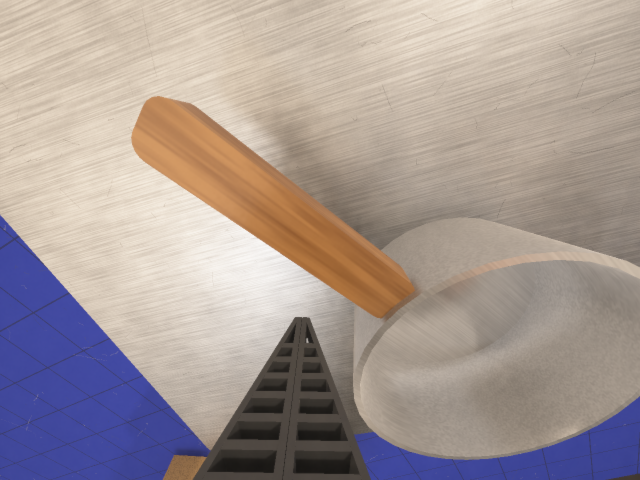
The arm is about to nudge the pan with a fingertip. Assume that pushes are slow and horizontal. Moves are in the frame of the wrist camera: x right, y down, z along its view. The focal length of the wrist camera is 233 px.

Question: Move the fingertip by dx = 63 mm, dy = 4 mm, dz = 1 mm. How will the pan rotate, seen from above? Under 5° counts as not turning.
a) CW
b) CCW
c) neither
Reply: c

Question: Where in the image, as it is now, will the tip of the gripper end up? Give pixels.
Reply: [410, 330]

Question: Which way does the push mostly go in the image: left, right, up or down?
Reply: right

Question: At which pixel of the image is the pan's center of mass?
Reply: [452, 318]

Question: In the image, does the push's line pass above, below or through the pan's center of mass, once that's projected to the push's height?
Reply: Through it
